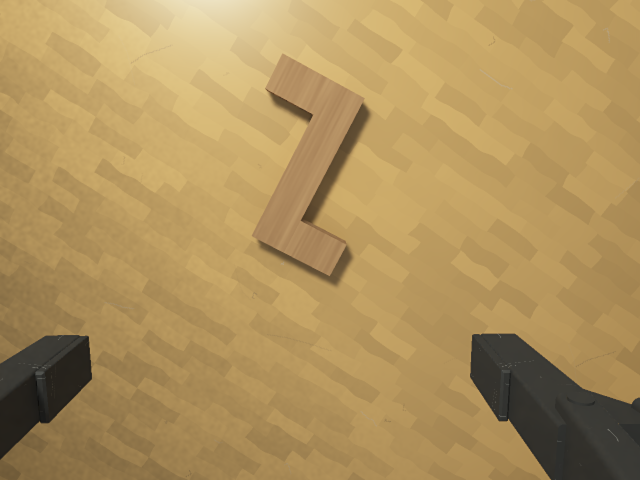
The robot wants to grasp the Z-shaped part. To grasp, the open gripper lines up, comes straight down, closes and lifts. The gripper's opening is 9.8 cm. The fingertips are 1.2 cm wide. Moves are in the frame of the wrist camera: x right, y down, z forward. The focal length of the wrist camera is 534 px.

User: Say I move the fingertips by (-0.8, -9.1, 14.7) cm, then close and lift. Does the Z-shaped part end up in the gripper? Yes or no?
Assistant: Yes
